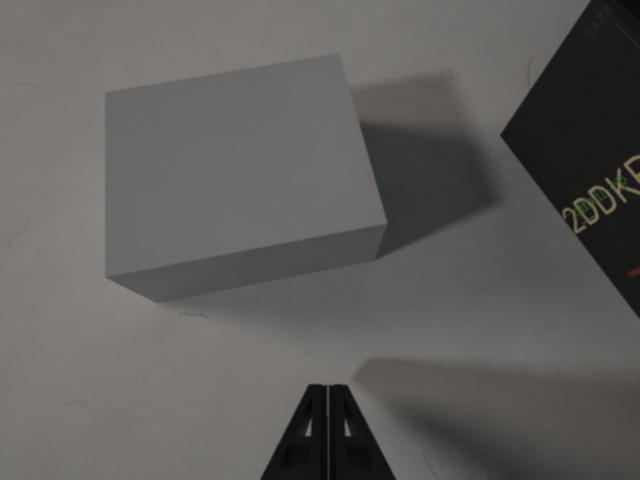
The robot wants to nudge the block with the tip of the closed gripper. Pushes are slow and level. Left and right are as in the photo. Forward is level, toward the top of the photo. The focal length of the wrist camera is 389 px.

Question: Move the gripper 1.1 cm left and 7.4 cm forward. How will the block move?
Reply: It slides, and turns counterclockwise by about 25° (seen from above).

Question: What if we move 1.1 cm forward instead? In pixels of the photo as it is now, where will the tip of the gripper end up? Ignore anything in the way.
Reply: (327, 354)
